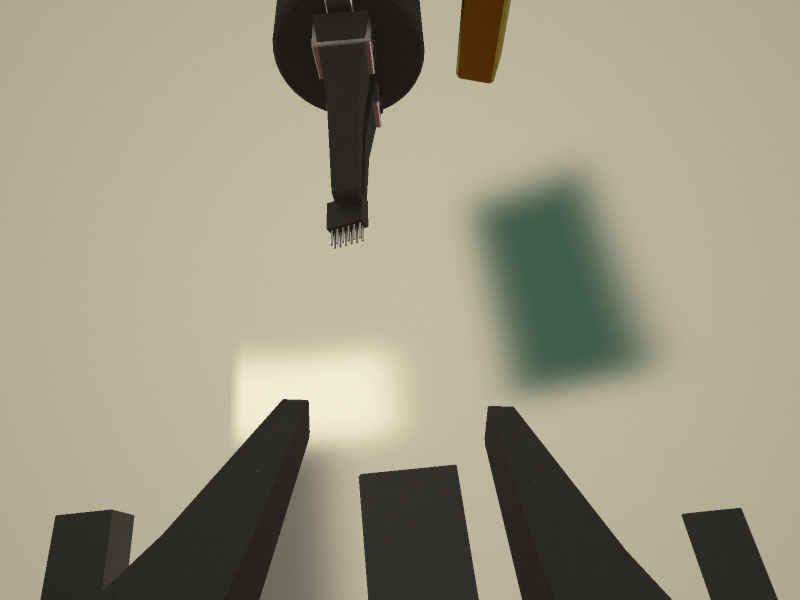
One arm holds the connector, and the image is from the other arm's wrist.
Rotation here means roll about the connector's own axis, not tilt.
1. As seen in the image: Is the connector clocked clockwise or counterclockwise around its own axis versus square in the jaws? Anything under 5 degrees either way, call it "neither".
Counterclockwise
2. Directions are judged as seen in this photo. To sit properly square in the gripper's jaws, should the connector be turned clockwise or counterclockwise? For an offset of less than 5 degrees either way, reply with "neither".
Clockwise
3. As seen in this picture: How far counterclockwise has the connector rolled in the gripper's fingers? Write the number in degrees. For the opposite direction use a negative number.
18
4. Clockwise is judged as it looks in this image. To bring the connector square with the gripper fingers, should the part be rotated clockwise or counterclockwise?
Clockwise
